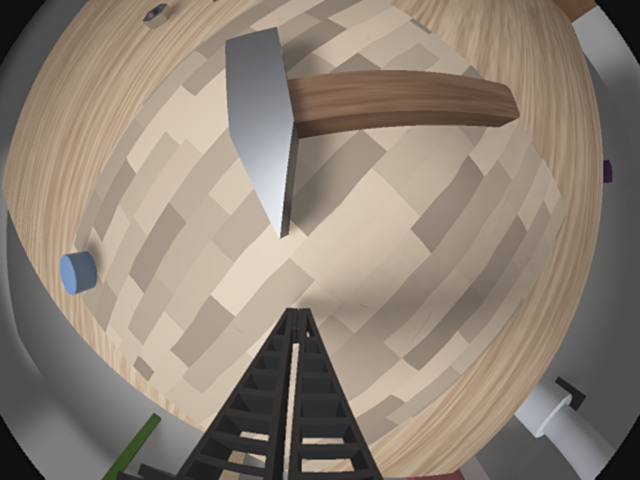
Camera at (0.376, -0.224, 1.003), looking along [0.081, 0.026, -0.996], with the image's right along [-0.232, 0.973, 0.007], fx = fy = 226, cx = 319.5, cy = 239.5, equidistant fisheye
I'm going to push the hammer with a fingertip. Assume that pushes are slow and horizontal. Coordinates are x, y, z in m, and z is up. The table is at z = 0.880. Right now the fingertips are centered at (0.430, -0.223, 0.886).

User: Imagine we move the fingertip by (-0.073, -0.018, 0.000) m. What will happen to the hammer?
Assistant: It slides along with almost no turn.
